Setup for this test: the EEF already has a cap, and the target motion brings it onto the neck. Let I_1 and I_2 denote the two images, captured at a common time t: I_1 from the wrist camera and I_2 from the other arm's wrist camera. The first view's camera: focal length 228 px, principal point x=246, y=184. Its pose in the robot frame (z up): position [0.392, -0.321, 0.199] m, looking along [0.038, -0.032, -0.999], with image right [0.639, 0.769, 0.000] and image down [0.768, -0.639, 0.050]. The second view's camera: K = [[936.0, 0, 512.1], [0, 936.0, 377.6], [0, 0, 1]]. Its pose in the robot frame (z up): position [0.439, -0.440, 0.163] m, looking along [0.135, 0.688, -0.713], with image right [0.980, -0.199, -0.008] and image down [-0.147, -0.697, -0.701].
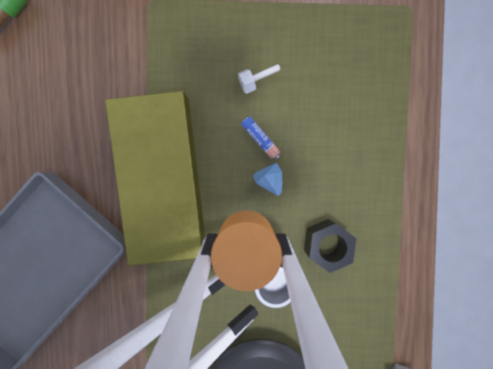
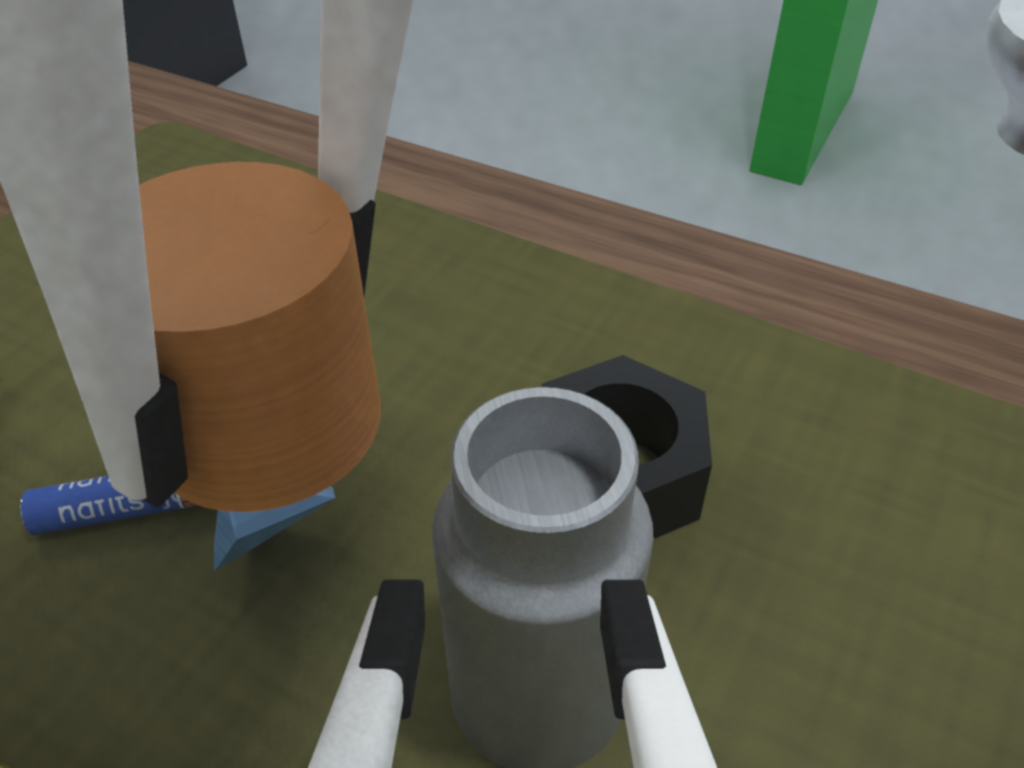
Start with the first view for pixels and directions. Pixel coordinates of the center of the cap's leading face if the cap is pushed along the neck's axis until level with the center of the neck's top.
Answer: x=246, y=233
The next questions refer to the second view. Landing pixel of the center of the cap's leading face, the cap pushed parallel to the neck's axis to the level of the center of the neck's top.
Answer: x=276, y=454
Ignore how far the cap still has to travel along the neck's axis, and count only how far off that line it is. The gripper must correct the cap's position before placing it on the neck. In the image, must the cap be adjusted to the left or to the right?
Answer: To the right
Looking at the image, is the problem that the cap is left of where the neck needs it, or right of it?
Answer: It's left of it.
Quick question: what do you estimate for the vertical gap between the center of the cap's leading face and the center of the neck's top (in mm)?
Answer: 7.6 mm
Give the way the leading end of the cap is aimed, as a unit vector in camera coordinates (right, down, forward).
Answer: [0.01, 0.70, 0.71]
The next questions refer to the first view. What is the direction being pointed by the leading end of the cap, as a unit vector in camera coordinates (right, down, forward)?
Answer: [0.00, -0.05, 1.00]
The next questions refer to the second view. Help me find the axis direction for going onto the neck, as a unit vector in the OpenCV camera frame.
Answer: [0.01, 0.70, 0.71]
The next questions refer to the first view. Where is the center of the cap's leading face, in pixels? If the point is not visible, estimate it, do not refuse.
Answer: x=246, y=237
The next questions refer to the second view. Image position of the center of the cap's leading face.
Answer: x=266, y=420
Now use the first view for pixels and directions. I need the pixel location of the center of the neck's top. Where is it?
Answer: x=275, y=287
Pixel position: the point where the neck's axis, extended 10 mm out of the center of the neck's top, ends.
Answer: x=278, y=295
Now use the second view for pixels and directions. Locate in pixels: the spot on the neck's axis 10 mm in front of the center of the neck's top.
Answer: x=545, y=406
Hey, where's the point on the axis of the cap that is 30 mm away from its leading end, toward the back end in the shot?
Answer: x=216, y=251
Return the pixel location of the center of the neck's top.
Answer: x=544, y=452
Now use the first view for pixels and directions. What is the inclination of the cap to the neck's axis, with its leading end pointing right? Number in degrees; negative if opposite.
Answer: 0
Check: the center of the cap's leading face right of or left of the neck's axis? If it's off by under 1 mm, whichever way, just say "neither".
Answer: left
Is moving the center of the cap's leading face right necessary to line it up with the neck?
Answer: yes
